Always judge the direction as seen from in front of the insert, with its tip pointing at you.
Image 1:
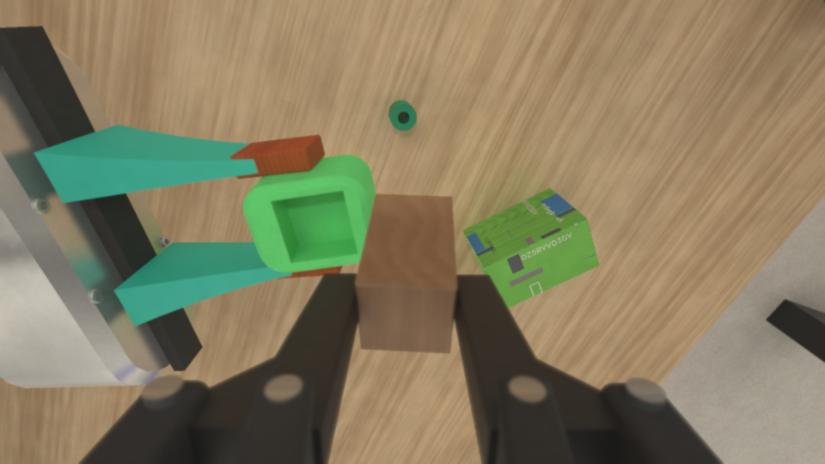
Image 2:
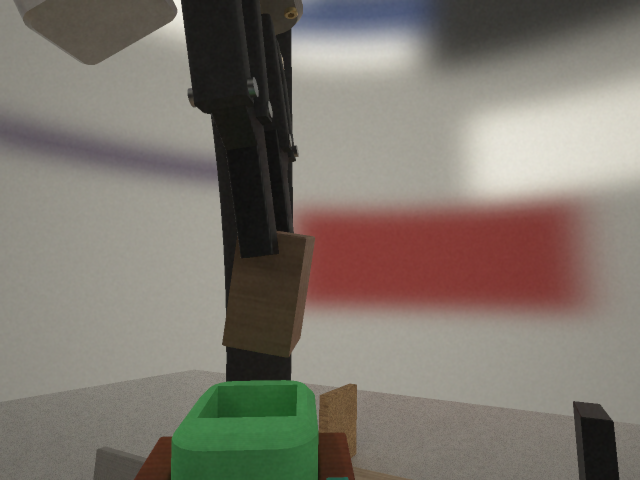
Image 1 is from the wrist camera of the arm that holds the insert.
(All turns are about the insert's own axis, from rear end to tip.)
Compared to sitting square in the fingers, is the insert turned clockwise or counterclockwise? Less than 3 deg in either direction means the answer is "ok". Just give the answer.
ok
